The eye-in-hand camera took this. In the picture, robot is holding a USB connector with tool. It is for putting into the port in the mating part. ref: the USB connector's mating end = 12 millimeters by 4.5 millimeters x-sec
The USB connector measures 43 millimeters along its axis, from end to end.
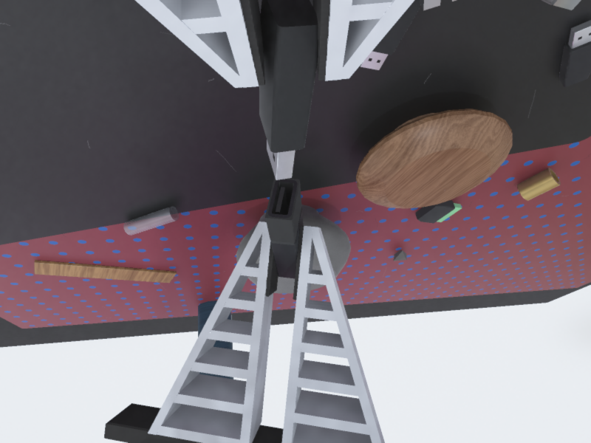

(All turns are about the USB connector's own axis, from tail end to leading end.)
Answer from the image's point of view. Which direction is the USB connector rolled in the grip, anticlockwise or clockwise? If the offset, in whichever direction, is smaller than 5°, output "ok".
Anticlockwise
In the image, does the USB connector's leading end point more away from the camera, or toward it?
Away
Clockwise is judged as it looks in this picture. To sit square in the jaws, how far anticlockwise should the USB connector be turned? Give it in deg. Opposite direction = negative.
-11.7
